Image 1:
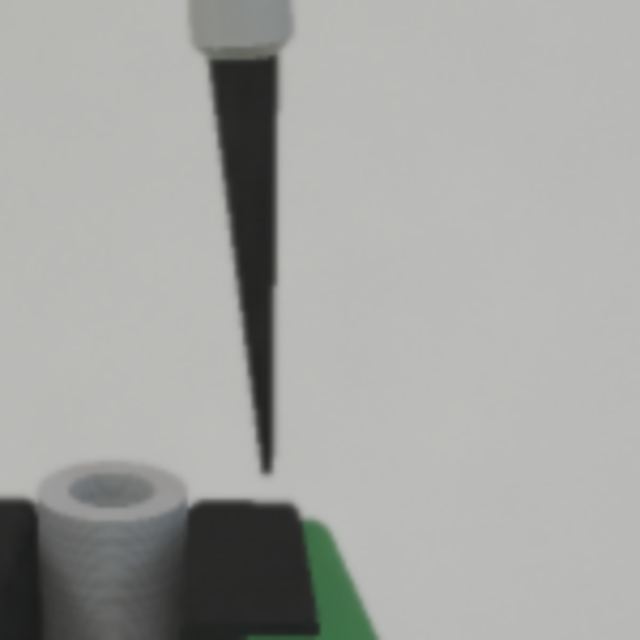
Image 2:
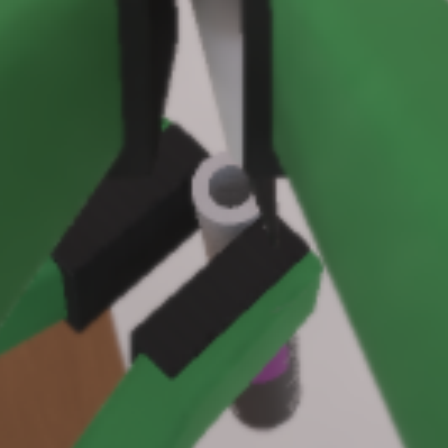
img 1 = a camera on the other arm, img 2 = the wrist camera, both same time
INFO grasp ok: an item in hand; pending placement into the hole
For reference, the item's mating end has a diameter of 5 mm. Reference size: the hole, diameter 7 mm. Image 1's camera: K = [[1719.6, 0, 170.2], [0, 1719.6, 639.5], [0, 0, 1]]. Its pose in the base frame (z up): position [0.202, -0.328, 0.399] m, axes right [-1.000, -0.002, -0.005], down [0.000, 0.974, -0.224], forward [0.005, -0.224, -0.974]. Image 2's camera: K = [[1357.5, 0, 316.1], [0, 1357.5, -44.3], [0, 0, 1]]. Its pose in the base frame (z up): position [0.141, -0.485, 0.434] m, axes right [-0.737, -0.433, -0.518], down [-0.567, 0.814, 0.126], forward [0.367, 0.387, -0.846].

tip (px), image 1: (267, 472)
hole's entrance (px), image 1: (112, 489)
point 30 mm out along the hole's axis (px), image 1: (110, 103)
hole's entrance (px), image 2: (230, 186)
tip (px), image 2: (275, 244)
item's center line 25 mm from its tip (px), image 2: (259, 167)
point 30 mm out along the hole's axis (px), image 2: (217, 103)
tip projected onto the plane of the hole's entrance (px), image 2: (276, 250)
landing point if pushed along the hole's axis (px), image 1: (266, 505)
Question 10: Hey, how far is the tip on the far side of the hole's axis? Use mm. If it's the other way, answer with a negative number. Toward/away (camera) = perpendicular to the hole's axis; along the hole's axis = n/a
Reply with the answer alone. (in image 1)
-2.5
